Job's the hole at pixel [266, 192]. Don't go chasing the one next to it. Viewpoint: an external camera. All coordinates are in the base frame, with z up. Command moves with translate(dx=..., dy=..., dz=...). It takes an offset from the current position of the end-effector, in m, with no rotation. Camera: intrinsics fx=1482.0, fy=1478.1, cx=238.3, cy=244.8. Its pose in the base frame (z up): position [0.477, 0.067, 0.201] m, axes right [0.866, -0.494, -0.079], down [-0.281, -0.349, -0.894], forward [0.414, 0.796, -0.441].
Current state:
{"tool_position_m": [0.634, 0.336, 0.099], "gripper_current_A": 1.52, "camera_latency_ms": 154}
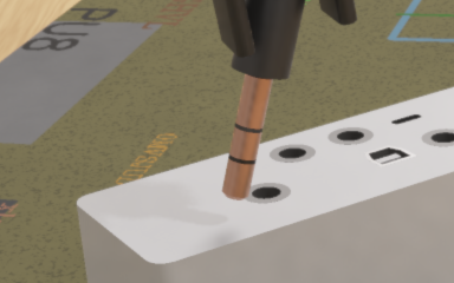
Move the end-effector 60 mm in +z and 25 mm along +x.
translate(dx=0.025, dy=0.000, dz=0.060)
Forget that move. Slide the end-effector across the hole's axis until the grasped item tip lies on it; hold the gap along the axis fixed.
translate(dx=0.013, dy=0.009, dz=0.000)
